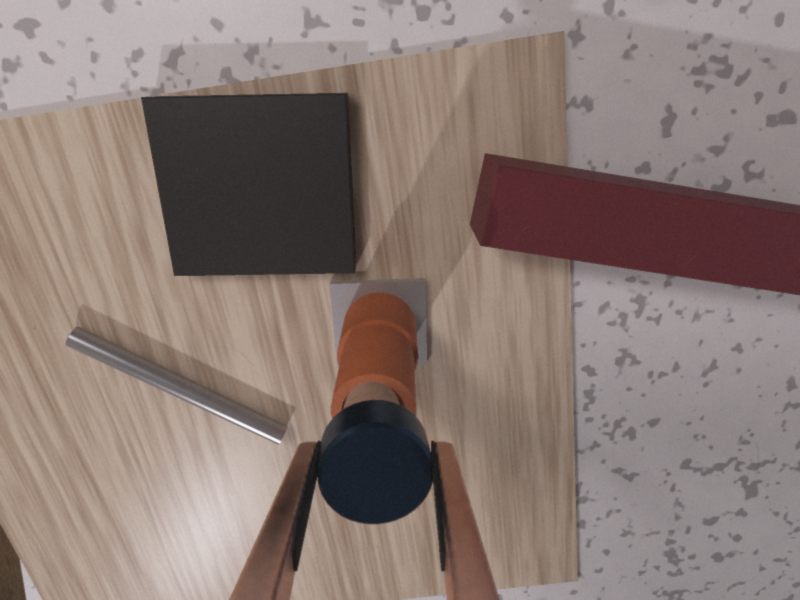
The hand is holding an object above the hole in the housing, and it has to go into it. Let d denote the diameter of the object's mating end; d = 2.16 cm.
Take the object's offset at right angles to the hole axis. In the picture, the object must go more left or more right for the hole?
More right
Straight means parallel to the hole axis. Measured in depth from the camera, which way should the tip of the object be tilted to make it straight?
Toward the camera
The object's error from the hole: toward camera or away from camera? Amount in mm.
Toward camera, 8 mm.
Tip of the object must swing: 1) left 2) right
2
